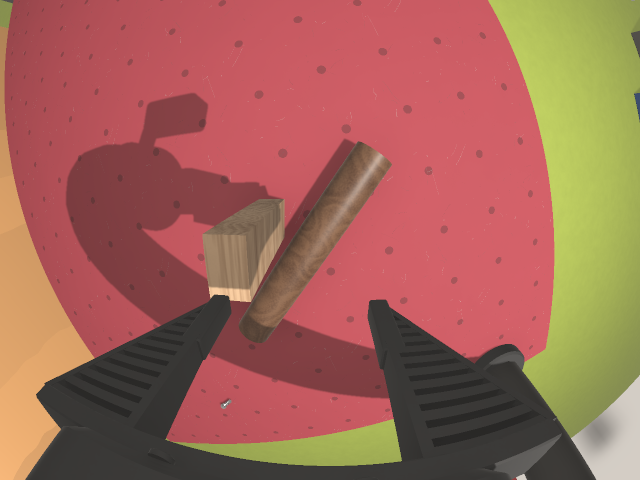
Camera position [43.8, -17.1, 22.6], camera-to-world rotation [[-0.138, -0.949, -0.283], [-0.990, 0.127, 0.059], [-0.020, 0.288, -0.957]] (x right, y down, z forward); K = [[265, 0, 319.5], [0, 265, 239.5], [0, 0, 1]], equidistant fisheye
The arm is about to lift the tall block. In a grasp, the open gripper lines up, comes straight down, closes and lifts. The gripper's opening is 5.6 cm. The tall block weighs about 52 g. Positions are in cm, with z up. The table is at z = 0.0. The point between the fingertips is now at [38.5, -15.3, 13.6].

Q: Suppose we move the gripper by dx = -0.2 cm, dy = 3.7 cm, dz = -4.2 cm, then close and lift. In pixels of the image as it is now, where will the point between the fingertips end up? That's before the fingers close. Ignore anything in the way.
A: [242, 278]

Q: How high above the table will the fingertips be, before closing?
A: 9.4 cm

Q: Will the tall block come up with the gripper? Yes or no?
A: Yes

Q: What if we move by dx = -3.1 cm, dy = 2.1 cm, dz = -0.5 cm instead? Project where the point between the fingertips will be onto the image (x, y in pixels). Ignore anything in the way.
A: [267, 359]

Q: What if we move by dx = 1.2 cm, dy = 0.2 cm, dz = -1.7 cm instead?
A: [291, 265]

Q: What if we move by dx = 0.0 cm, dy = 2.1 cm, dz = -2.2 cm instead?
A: [259, 288]

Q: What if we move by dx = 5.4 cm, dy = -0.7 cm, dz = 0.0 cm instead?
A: [293, 166]

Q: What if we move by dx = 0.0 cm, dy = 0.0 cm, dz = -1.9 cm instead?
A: [301, 286]

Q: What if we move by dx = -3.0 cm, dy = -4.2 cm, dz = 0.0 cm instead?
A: [401, 350]

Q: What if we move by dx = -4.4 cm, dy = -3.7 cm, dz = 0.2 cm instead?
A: [391, 377]

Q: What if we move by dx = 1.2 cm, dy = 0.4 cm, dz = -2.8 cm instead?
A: [290, 256]
